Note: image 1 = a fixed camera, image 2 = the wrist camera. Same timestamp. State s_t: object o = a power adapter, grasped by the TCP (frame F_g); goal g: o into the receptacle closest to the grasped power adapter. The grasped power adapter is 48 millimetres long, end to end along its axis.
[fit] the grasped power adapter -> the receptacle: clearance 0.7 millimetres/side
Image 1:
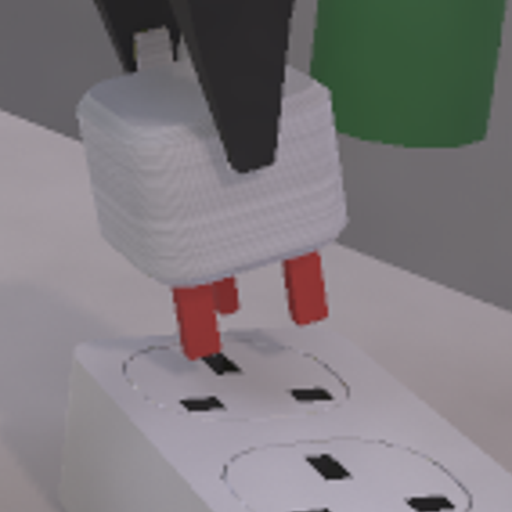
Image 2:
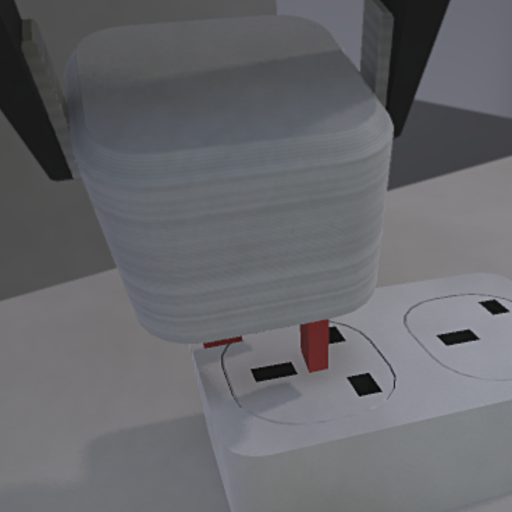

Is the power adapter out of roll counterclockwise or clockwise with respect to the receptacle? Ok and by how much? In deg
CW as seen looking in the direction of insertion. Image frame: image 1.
Clockwise, 2°

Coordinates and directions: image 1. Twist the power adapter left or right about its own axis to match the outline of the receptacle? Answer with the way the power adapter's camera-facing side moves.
Right

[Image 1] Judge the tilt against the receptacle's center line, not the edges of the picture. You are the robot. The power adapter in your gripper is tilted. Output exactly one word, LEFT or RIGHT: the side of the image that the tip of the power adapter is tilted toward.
RIGHT

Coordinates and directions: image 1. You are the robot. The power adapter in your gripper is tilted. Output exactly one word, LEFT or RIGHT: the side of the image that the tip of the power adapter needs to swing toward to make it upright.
LEFT

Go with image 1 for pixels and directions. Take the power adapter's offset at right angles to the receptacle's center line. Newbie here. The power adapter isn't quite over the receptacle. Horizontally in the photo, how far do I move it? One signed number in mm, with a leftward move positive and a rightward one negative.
-1.1 mm

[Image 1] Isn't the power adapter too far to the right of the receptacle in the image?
No

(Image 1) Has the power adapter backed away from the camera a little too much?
Yes

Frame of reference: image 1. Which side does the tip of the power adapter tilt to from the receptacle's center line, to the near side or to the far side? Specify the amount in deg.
Far side, 3°

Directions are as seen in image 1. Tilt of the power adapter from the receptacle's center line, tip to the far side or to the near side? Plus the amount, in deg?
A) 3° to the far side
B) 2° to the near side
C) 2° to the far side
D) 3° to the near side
A

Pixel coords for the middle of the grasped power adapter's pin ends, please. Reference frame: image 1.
[238, 320]

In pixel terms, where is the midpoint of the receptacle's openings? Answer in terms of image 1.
[236, 379]

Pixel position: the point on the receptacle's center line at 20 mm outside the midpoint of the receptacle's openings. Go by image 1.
[248, 280]

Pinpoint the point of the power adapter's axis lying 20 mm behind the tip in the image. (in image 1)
[222, 224]

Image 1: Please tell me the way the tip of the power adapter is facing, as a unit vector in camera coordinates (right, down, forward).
[0.11, 0.93, 0.36]

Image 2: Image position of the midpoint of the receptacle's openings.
[306, 365]

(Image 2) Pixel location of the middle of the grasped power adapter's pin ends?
[257, 333]

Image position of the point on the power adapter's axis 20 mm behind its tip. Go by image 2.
[246, 251]

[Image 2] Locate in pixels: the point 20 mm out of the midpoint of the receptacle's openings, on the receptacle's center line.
[302, 278]

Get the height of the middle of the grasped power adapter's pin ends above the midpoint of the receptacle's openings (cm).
0.79 cm

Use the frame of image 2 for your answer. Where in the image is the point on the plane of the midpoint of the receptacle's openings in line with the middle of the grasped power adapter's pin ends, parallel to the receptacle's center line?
[260, 364]

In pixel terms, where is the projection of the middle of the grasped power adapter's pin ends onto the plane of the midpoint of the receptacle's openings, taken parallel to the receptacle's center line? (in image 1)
[233, 358]
